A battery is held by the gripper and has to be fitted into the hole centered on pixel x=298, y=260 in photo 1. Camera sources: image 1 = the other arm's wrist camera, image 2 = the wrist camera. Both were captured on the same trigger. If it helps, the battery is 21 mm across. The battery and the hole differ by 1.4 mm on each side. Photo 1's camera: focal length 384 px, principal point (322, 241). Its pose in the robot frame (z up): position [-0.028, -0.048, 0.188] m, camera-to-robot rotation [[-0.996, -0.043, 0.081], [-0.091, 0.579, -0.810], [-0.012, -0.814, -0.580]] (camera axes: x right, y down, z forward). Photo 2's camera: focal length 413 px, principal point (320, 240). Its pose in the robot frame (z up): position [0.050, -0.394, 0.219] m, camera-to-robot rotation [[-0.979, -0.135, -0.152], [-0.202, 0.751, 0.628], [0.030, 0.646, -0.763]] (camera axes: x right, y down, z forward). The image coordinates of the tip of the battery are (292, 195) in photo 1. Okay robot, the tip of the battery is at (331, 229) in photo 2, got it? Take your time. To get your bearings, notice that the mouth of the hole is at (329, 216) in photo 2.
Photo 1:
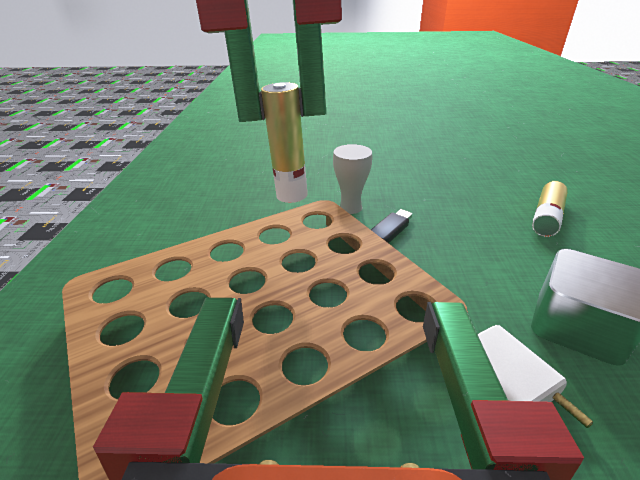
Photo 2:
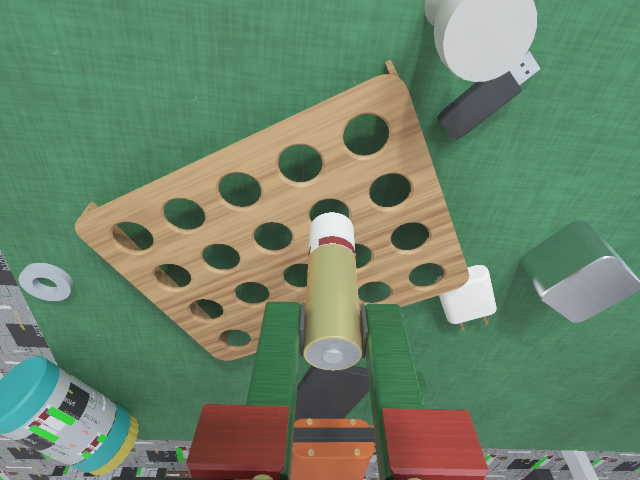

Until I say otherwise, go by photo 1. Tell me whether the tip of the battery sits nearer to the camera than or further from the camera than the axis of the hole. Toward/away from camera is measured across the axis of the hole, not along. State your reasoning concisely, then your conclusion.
Photo 1: tip at (292, 195), hole at (298, 260)
Photo 2: tip at (331, 229), hole at (329, 216)
Let g be the gap along the axis, d the offset away from photo 1's camera, and s the offset to the right in photo 1
s ≈ -1.5 mm
In photo 1 it looks 44.0 mm out along the axis: 0.79 g + 0.62 d = 44.0
In photo 2 it looks 6.1 mm out along the axis: 0.6 g - 0.79 d + 0.08 s = 6.1
Solving: g = 38.8 mm, d = 21.6 mm
=> Further
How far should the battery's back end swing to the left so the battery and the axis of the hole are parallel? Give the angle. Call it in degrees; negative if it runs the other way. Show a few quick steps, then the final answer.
Tip at (292, 195)
50 mm back along its center line: (283, 121)
If it were straight, that would be at (287, 121)
The difference has a component of 3.8 px to the left
At about 1.68 px/mm, that's 3.8 / 1.68 = 2.3 mm
Its back end leans asin(2.3 / 50) = 3° that way, so its tip points to the right
=> -3
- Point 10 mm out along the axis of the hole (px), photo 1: (297, 248)
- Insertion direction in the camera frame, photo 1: [0.01, 0.81, 0.58]
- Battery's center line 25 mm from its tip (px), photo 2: (331, 265)
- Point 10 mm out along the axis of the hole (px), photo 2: (330, 227)
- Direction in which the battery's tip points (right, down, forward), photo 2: [0.02, -0.65, 0.76]
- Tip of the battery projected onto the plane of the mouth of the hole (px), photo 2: (328, 185)
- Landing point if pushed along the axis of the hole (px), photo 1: (295, 242)
